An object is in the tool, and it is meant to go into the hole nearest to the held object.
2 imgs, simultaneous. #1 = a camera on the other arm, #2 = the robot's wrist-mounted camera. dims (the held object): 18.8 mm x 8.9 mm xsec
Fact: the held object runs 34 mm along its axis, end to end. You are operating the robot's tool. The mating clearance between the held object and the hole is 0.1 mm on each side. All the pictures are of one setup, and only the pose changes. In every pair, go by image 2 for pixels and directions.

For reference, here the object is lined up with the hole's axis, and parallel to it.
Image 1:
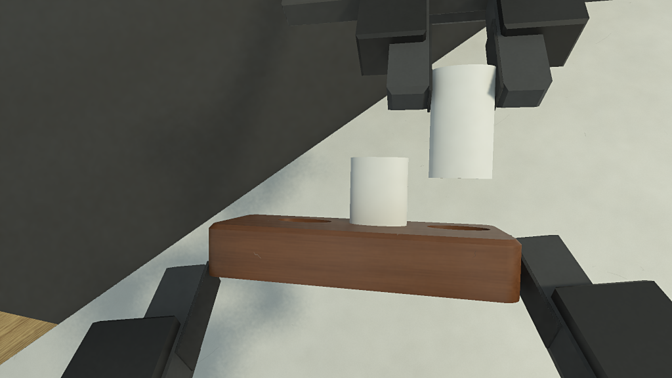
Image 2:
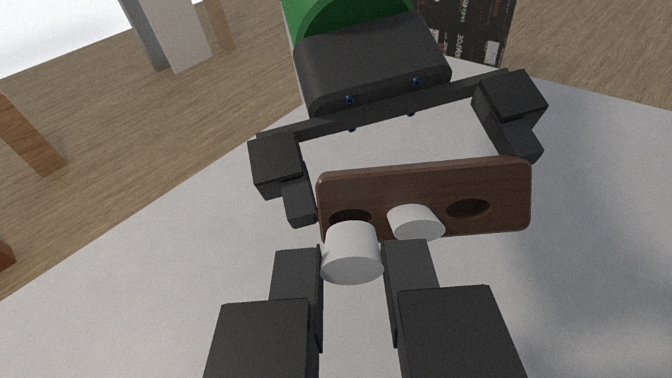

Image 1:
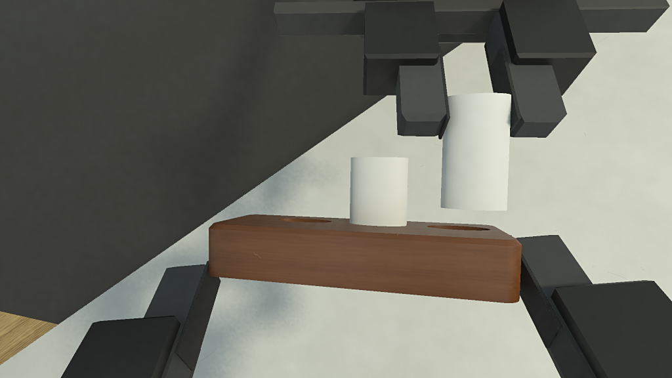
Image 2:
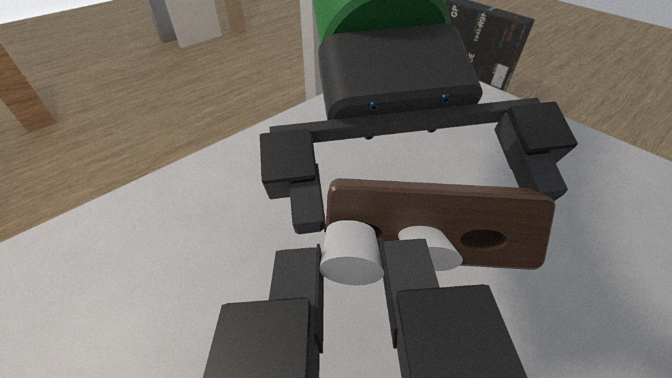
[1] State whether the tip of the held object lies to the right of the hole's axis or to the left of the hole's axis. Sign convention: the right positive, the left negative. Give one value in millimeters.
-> -3.4
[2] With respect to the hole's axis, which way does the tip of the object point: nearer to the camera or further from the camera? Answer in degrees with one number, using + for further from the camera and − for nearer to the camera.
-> -0.1
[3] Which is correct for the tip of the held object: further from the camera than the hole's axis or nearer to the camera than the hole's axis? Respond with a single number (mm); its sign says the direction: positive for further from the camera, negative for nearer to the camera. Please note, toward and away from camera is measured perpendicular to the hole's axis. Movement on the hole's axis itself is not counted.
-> -3.2
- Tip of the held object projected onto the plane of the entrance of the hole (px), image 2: [350, 226]

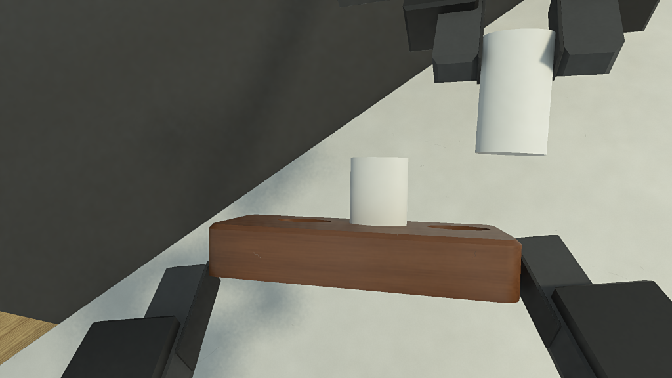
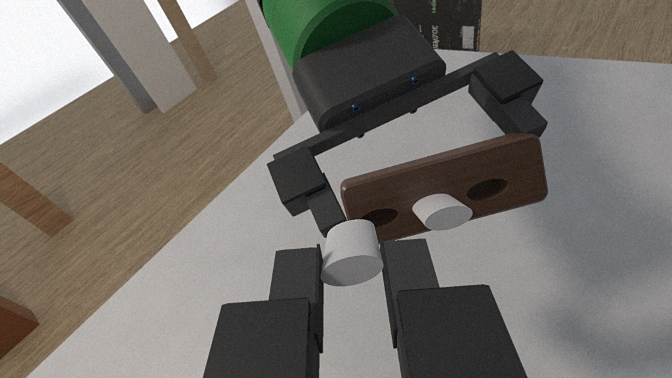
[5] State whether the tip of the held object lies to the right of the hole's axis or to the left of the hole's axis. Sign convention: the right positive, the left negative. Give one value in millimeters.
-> -12.7
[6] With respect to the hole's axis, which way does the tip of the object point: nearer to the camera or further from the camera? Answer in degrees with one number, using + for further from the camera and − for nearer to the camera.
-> -0.7
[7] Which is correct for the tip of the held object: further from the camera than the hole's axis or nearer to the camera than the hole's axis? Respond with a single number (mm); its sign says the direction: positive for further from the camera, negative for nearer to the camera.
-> -5.5
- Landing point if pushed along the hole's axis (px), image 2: [348, 215]

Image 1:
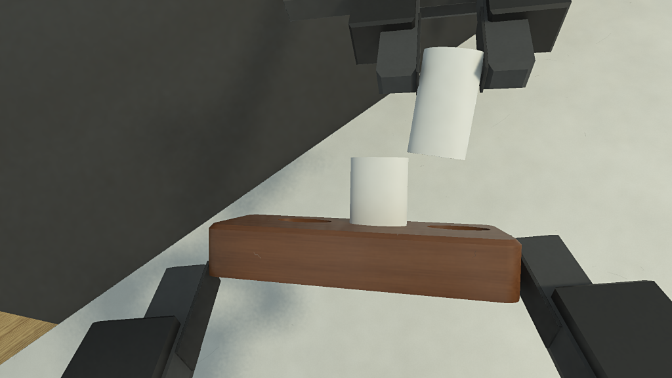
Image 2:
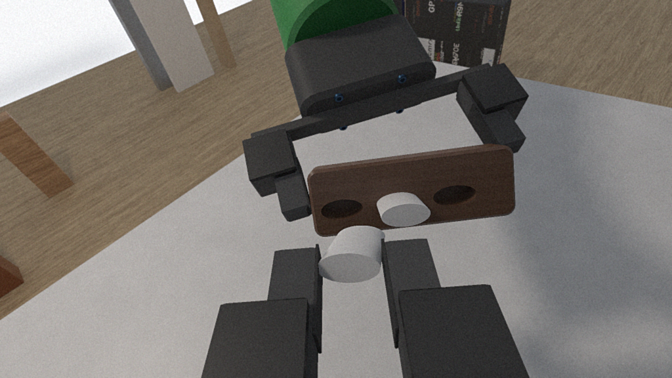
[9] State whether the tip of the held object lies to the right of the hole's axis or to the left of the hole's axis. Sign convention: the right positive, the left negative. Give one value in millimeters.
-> 7.7
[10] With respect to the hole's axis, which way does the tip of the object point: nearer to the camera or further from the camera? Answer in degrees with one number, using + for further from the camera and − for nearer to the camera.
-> 3.1
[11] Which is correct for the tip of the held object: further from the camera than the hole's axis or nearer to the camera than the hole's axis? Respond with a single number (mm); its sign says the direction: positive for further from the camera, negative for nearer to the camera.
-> 5.3
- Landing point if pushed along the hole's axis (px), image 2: [359, 220]

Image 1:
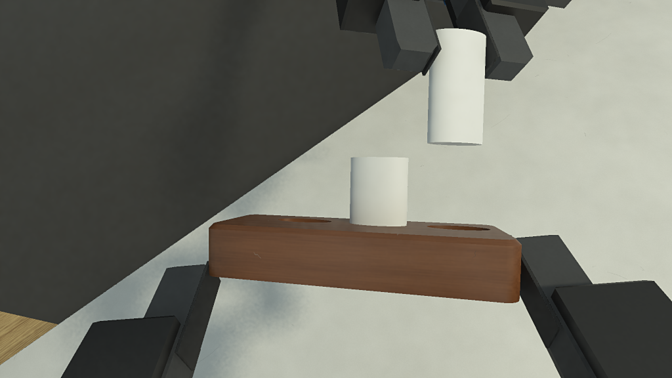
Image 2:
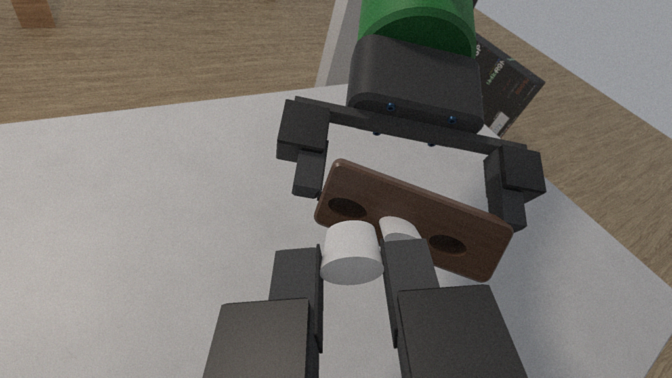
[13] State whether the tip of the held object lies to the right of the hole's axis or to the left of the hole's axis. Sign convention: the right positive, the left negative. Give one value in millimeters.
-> 1.1
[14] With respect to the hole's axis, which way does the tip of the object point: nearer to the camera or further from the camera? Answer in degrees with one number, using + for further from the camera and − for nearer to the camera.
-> 0.0
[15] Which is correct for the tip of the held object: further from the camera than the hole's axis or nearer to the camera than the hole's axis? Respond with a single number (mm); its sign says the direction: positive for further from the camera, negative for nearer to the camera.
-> 1.5
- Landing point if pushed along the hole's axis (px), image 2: [350, 212]
